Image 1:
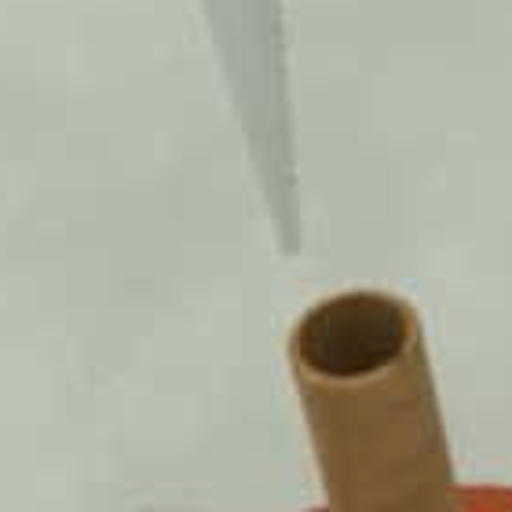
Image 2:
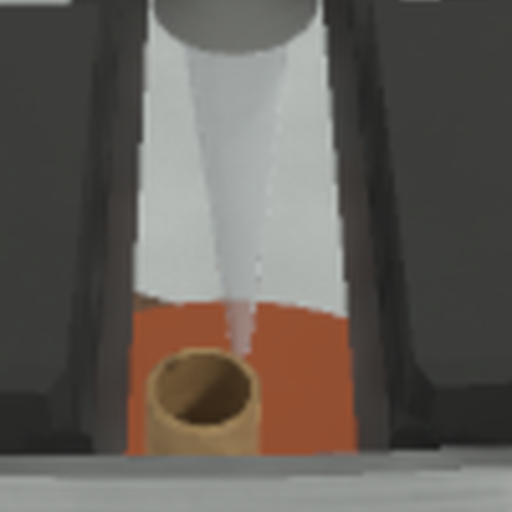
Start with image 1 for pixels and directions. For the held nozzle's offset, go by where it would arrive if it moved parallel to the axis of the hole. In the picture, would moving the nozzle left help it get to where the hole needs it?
No
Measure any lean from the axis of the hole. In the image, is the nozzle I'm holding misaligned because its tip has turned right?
No
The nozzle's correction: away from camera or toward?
Toward the camera.
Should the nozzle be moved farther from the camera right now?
No
